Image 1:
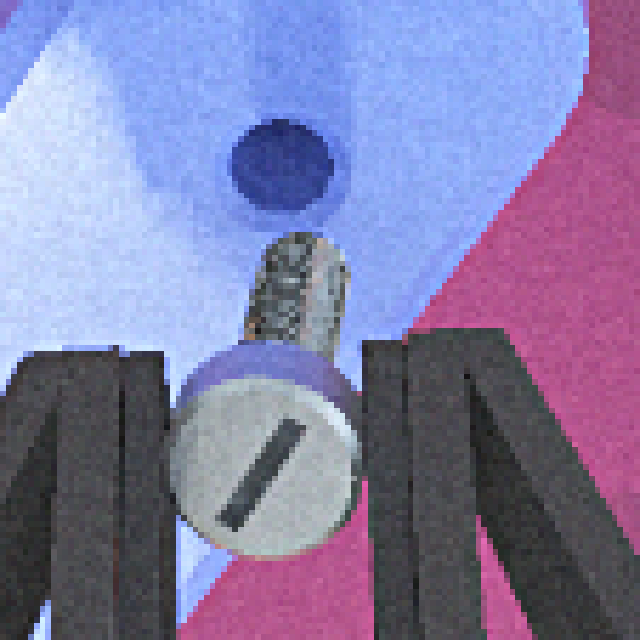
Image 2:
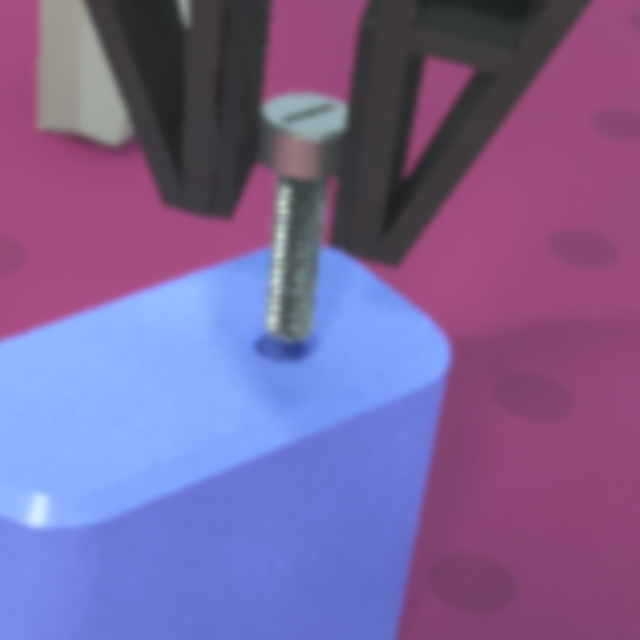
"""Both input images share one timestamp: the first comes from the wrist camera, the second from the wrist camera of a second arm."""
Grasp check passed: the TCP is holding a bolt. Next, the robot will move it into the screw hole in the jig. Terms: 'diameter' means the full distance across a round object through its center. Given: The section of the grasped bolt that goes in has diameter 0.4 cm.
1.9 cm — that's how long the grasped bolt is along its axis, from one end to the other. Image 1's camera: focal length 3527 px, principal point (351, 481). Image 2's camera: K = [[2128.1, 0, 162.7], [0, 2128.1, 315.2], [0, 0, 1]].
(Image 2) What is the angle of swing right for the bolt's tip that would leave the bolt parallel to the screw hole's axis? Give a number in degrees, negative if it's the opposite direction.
-2

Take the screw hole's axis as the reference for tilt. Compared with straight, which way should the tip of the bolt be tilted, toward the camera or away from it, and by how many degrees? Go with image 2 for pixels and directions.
Away from the camera, 5°

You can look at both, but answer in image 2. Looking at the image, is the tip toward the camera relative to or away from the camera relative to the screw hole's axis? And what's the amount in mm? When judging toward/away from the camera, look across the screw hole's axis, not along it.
toward, 3.0 mm

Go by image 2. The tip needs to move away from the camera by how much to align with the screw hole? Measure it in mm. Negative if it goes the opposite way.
3.0

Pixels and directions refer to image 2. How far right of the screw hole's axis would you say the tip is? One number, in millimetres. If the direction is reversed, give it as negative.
0.3
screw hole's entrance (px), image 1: (280, 174)
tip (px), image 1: (303, 273)
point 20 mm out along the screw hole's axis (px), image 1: (263, 417)
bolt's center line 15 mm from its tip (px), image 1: (270, 430)
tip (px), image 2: (287, 329)
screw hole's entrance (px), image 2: (282, 340)
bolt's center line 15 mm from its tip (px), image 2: (304, 158)
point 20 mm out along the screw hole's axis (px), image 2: (311, 128)
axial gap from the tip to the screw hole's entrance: 3.4 mm
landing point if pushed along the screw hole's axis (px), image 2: (283, 363)
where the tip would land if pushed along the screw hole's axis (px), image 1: (305, 235)
